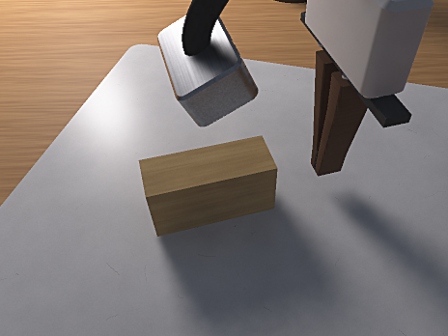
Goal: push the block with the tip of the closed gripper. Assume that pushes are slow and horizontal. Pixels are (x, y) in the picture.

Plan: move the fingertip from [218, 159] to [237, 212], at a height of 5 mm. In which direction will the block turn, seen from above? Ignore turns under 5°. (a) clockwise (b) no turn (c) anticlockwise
a
